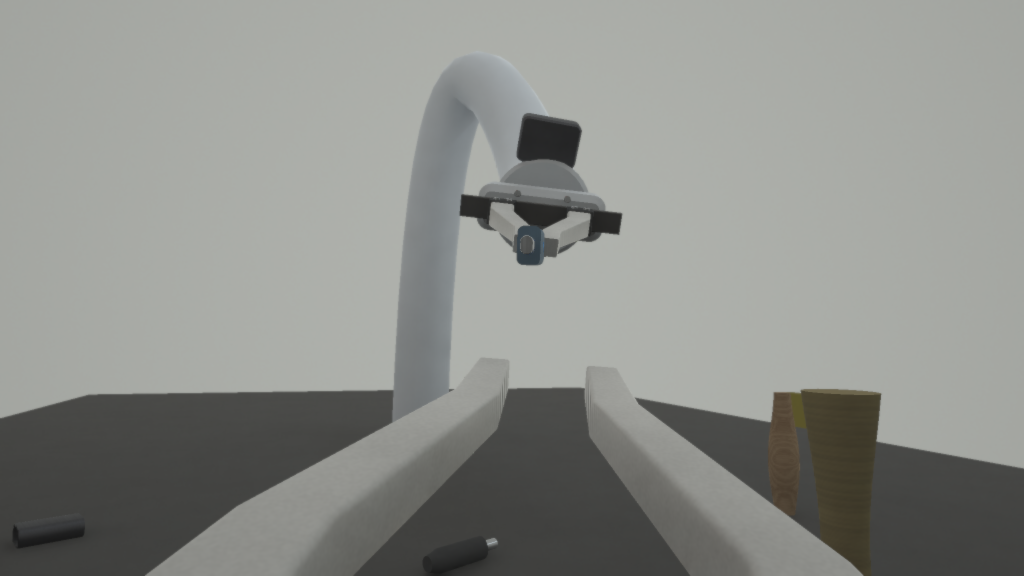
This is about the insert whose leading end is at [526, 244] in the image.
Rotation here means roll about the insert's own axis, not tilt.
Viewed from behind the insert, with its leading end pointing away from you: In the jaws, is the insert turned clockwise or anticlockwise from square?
clockwise
